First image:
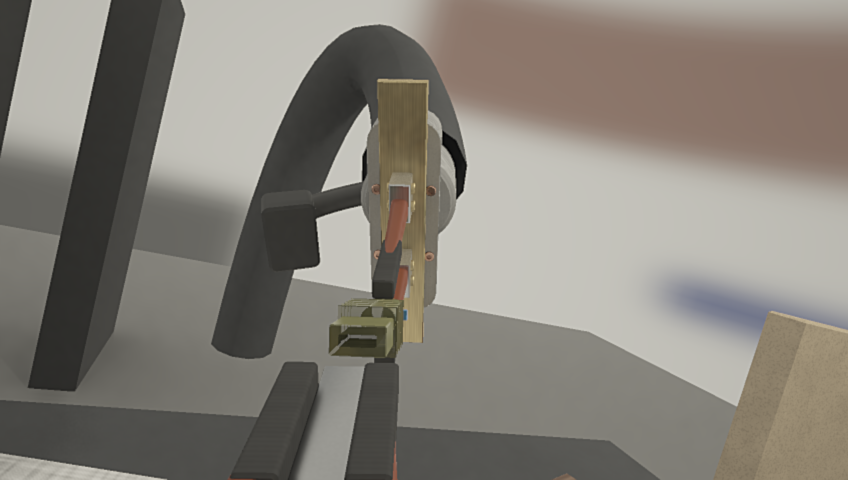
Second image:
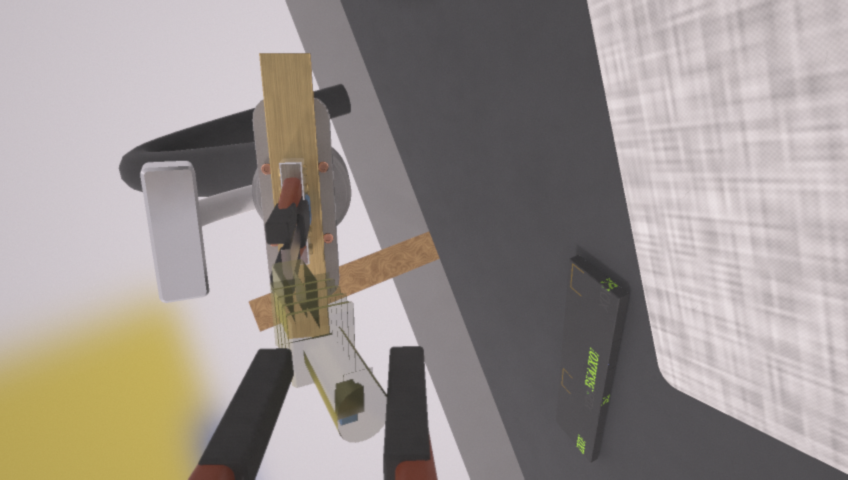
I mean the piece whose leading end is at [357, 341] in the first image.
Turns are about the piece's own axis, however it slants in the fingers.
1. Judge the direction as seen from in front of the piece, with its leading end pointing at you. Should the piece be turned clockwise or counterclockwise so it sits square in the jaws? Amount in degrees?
Clockwise, 2°
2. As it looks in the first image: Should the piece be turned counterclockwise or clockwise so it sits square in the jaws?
Clockwise
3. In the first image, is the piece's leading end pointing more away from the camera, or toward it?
Toward
